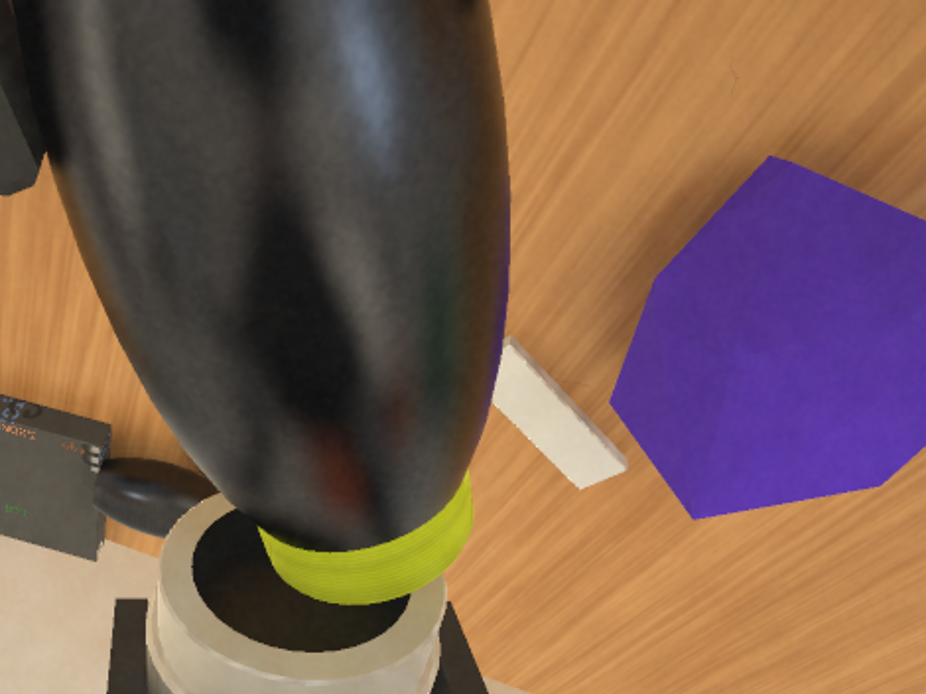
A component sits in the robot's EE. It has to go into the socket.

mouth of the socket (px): (300, 568)
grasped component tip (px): (368, 531)
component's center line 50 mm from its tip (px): (239, 32)
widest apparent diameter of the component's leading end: 197 px
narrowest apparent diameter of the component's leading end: 132 px
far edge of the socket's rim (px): (316, 500)
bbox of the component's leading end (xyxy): [275, 467, 468, 604]
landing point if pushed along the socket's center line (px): (359, 568)
